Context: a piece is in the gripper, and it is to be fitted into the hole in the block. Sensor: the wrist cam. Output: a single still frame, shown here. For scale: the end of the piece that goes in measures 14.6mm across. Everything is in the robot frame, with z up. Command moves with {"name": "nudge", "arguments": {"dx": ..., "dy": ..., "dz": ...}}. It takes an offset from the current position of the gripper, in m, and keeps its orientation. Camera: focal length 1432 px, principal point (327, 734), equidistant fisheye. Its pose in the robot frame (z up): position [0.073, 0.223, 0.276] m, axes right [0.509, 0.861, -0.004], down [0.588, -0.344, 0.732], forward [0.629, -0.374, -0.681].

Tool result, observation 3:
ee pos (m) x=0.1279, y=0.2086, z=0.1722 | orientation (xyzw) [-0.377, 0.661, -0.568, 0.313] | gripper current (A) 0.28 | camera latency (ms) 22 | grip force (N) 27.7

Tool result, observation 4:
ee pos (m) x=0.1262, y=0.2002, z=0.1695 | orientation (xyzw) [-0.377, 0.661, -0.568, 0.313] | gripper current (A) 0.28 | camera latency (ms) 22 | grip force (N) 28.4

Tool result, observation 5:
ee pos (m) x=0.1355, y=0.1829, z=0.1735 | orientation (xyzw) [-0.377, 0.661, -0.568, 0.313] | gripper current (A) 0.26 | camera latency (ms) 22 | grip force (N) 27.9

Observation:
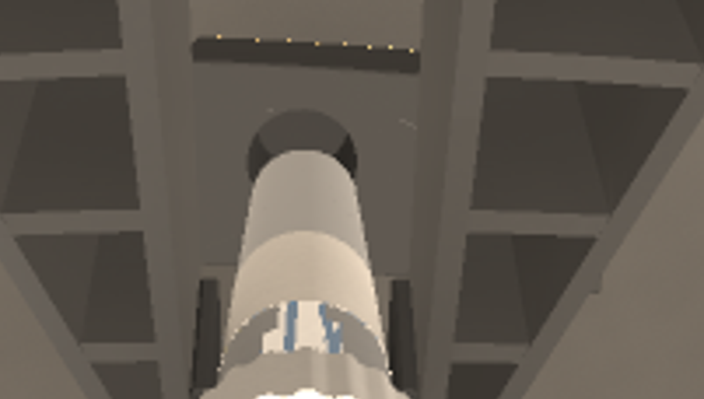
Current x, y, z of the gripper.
x=0.1355, y=0.1829, z=0.1735

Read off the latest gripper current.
0.26 A

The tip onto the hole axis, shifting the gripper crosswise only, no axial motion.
{"name": "nudge", "arguments": {"dx": 0.0008, "dy": -0.0009, "dz": 0.0003}}
